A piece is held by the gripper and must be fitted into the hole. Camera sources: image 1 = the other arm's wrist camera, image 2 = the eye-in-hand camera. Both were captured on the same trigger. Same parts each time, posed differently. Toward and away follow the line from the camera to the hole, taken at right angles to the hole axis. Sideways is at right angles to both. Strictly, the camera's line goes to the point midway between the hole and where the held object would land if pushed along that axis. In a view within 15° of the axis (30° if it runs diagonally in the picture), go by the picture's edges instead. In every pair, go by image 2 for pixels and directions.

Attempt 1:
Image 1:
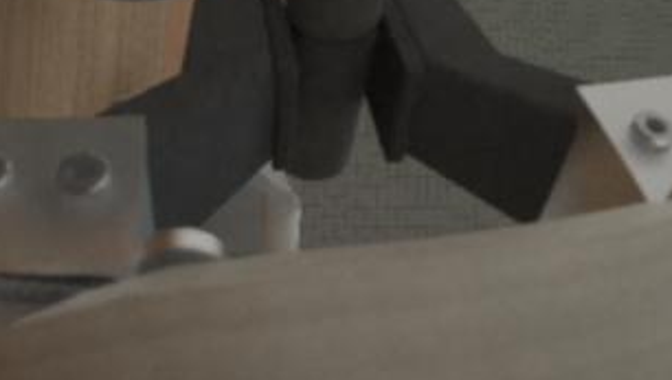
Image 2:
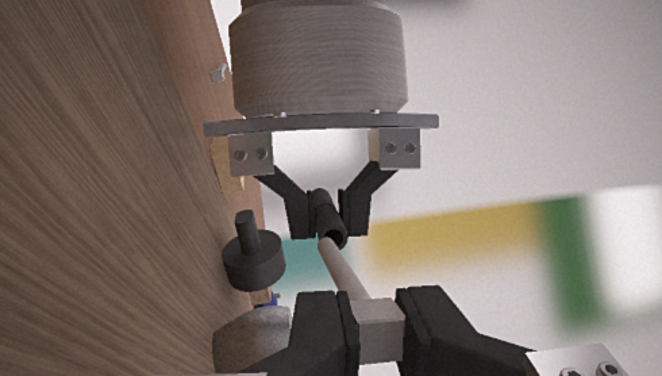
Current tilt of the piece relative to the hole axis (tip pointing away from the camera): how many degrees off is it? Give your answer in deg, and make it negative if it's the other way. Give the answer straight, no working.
6

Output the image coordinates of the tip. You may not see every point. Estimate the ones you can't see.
(325, 245)

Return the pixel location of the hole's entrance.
(333, 238)

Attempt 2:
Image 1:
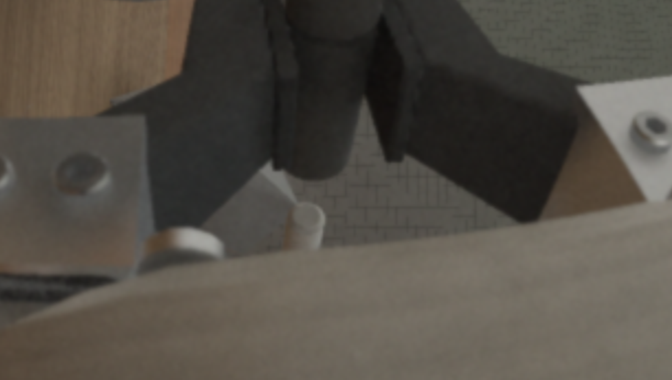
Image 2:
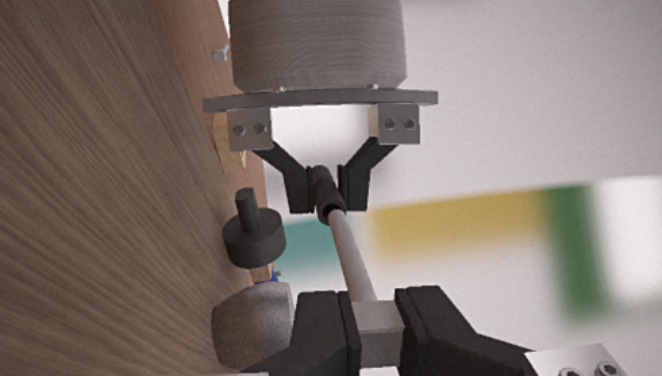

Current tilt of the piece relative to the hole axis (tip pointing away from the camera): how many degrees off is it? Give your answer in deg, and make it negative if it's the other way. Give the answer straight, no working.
0

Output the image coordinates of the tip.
(336, 217)

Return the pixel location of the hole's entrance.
(331, 212)

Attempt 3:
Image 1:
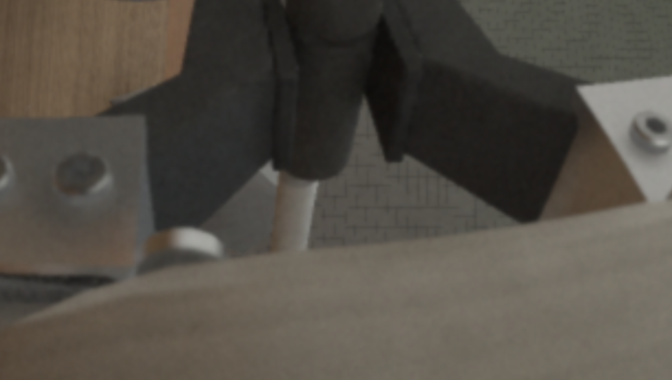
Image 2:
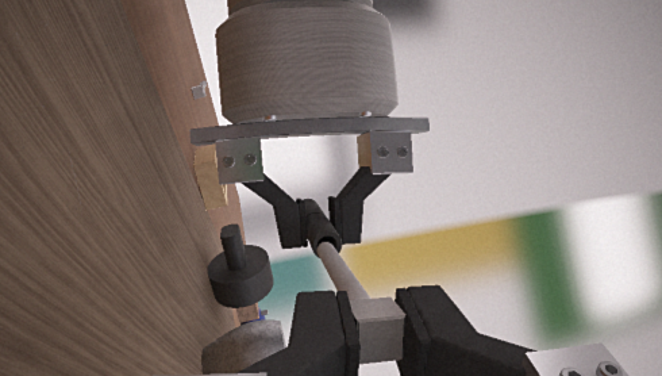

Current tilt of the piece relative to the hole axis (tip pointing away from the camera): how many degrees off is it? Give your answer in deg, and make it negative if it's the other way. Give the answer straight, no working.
5

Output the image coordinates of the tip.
(325, 249)

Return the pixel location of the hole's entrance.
(327, 245)
